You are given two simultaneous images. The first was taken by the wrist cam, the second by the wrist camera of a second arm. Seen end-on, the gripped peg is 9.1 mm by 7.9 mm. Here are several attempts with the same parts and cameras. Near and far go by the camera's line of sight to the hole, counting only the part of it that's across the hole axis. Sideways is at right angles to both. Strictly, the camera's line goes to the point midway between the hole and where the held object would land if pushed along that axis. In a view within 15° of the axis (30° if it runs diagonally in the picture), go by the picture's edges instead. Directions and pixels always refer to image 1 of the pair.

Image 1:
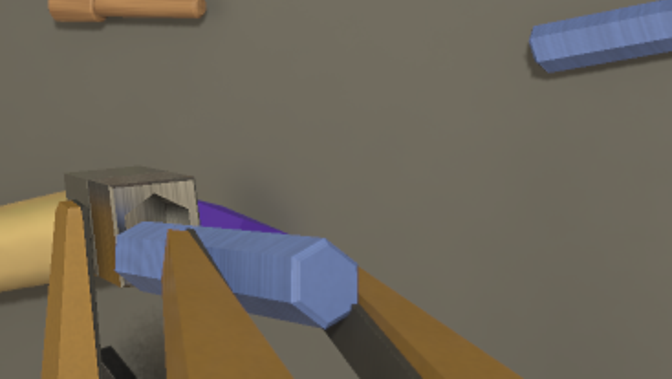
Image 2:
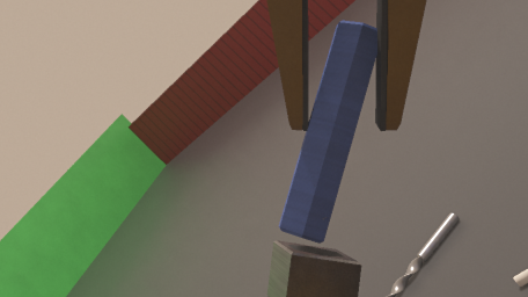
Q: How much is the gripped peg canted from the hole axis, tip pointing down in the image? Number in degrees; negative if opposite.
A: 7
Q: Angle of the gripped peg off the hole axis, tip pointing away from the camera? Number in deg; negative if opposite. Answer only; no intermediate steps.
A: -8
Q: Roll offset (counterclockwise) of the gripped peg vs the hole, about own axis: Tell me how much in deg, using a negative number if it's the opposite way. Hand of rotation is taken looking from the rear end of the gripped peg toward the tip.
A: -12
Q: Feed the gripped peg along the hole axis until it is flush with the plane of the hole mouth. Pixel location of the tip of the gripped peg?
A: (134, 253)

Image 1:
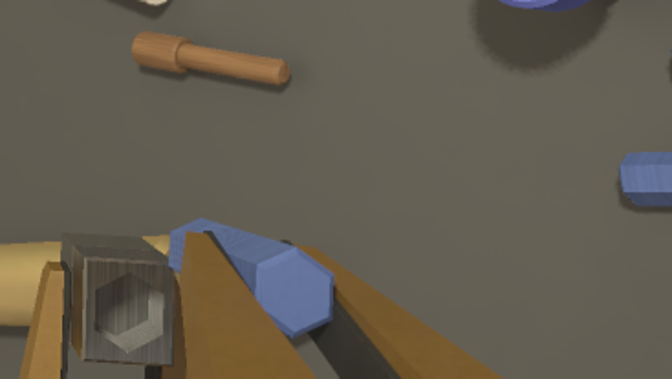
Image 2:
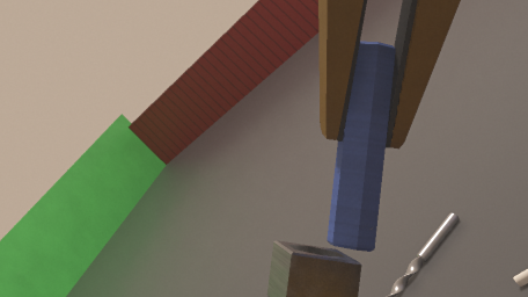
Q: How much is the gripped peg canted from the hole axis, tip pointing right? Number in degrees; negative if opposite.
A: -1
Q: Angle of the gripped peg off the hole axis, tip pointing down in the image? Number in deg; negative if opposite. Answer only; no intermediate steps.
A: 3
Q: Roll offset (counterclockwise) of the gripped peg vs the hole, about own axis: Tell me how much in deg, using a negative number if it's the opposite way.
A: -4
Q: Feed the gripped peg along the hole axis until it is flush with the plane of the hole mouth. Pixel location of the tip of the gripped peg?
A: (197, 251)

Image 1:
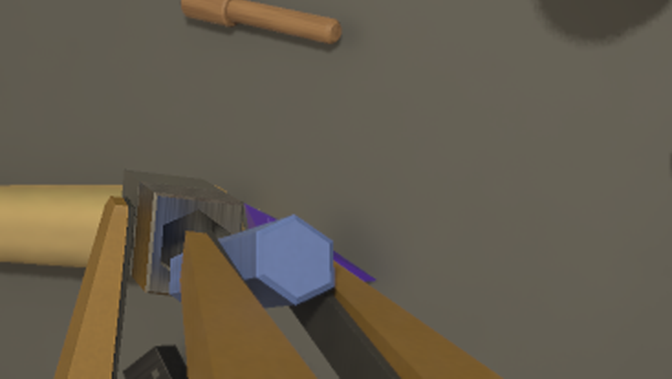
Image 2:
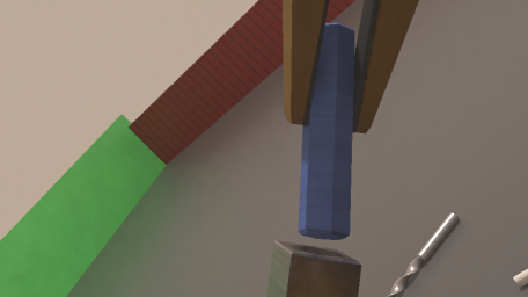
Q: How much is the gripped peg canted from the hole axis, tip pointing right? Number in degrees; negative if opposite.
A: -2
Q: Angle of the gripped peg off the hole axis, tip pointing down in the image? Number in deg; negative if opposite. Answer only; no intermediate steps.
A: 15
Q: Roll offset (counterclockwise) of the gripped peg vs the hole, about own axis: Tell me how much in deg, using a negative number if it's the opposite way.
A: 0
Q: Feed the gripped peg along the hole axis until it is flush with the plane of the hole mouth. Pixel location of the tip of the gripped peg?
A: (192, 275)

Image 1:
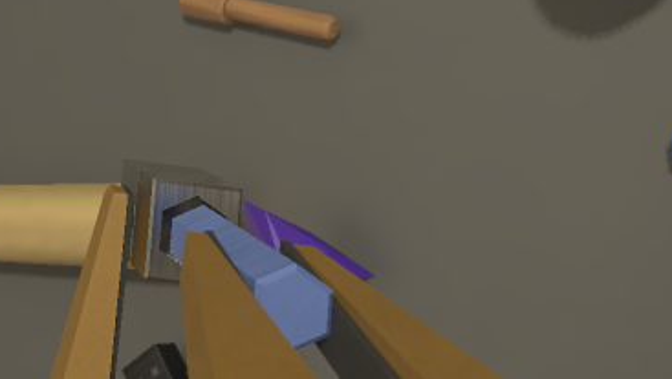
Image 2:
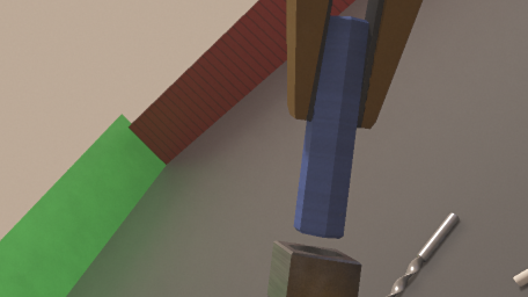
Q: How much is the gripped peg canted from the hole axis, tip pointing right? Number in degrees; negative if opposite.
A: 0
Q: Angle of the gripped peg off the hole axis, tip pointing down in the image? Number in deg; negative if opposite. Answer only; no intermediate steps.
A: 0
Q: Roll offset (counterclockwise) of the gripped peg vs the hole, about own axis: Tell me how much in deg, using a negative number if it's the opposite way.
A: 0
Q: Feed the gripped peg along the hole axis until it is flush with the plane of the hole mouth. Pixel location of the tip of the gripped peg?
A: (194, 234)

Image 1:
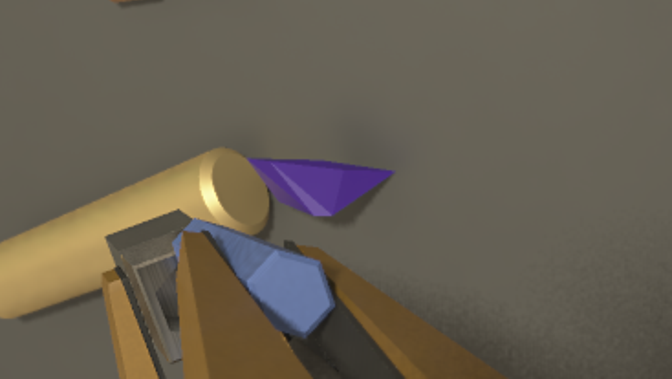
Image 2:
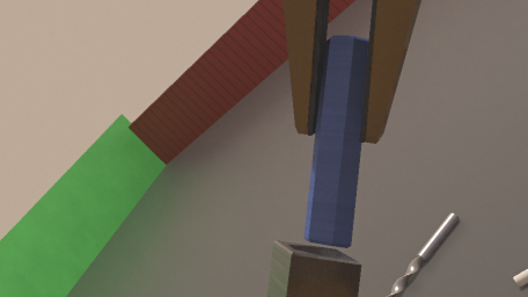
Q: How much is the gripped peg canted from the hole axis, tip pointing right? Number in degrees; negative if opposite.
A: 1
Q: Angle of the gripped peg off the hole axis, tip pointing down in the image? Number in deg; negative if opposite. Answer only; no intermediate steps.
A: 5
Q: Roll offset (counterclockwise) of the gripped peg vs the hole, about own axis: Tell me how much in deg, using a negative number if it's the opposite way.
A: -5
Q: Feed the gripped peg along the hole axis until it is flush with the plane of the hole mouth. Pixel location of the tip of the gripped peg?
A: (203, 250)
